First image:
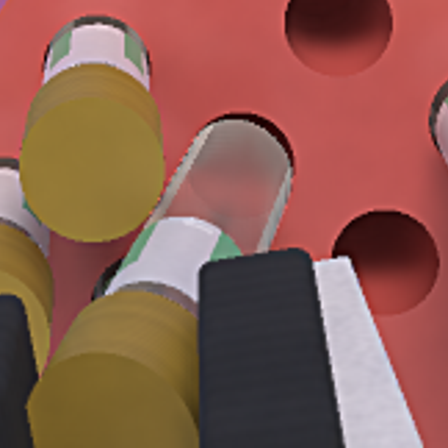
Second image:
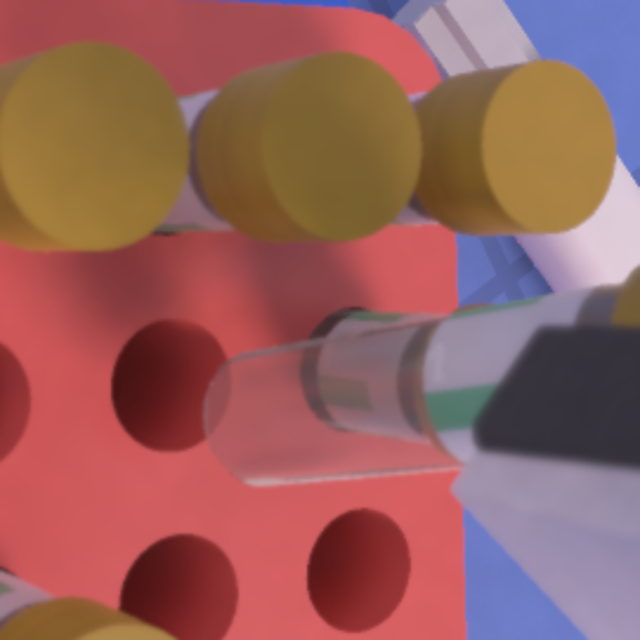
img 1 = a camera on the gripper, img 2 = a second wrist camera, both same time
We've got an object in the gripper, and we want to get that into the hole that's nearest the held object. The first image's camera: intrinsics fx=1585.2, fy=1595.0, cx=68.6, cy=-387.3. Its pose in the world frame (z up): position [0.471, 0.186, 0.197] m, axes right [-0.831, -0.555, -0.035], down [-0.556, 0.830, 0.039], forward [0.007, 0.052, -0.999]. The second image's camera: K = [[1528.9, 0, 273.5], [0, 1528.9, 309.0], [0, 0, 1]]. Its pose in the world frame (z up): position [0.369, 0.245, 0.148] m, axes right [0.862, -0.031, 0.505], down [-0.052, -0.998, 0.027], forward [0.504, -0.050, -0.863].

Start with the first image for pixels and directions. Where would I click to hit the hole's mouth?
[240, 165]
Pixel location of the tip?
[240, 169]
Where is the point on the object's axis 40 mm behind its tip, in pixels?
[140, 380]
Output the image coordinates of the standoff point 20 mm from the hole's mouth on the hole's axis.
[256, 250]
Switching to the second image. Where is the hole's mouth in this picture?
[172, 385]
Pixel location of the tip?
[250, 419]
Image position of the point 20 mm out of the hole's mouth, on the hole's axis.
[297, 405]
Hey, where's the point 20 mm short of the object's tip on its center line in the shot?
[438, 393]
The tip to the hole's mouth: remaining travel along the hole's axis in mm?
8.9 mm
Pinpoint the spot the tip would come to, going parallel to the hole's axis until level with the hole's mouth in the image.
[198, 409]
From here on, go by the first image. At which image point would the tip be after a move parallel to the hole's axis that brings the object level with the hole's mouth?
[234, 135]
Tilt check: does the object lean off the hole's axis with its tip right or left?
Right
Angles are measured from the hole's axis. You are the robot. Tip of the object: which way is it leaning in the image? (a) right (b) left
a
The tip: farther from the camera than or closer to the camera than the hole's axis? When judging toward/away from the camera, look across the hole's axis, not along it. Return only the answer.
Closer
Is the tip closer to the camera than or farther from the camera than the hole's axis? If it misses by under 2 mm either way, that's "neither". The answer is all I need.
Closer
